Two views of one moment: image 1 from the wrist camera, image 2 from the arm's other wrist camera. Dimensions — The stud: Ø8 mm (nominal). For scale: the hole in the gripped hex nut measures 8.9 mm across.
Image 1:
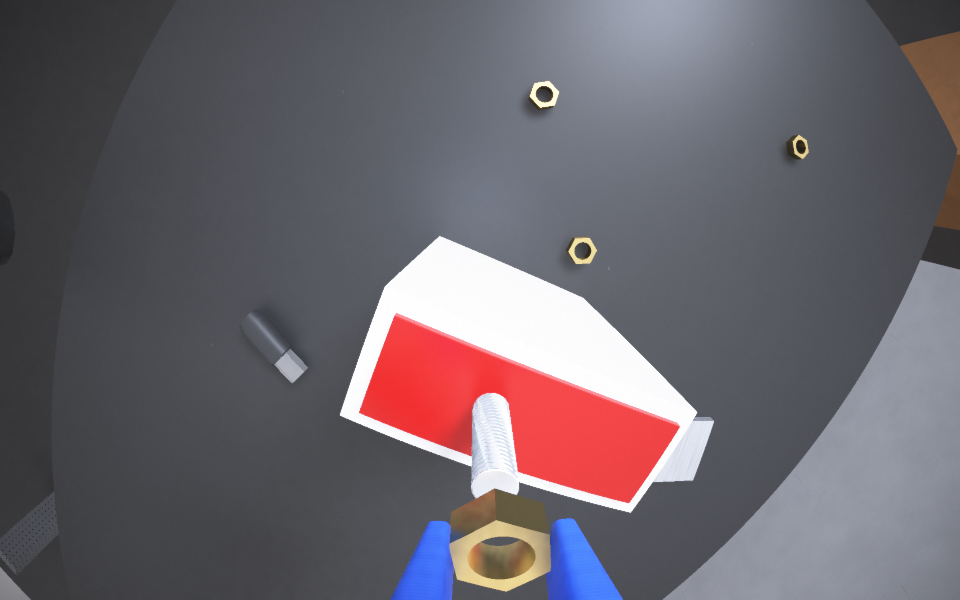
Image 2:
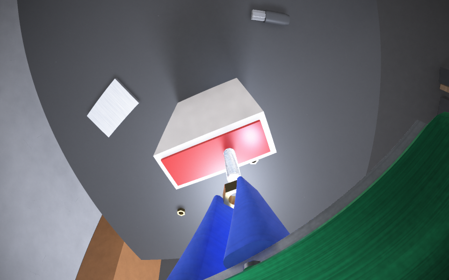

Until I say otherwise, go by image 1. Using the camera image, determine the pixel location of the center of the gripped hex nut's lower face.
(499, 525)

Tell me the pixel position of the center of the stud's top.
(495, 488)

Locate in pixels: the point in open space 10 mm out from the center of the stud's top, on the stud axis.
(497, 530)

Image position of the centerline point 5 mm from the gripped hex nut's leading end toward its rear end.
(501, 549)

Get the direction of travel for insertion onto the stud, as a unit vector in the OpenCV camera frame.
[0.00, -0.23, 0.97]

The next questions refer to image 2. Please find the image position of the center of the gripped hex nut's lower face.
(235, 189)

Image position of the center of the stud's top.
(234, 179)

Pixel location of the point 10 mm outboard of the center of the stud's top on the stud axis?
(236, 190)

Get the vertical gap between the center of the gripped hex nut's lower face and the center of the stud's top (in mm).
9 mm

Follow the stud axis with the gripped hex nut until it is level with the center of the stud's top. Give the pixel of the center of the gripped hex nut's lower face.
(233, 179)

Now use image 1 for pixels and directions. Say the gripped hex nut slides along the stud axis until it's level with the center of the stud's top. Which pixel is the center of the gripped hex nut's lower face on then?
(497, 488)

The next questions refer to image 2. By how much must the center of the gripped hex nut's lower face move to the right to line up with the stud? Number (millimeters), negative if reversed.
0
